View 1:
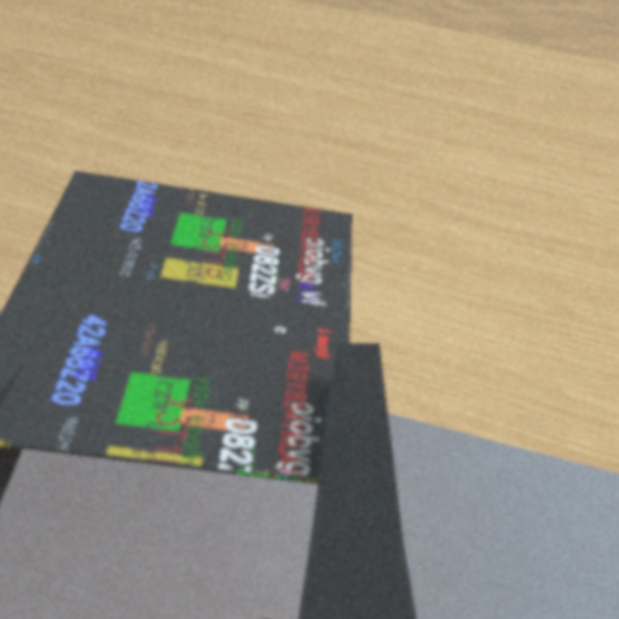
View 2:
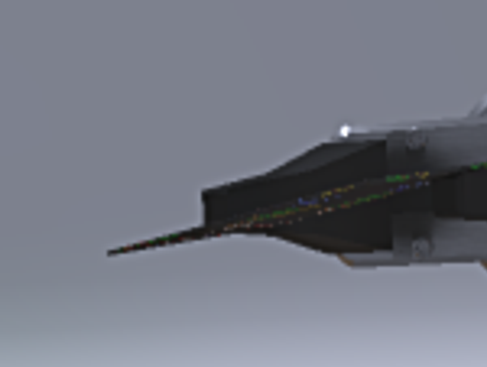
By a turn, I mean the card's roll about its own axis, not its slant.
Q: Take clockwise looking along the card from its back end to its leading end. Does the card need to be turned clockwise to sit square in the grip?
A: no
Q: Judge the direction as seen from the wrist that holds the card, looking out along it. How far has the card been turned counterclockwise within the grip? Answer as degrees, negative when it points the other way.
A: -11
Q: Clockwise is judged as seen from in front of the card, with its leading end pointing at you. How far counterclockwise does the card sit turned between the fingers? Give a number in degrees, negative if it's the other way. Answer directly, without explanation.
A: 11
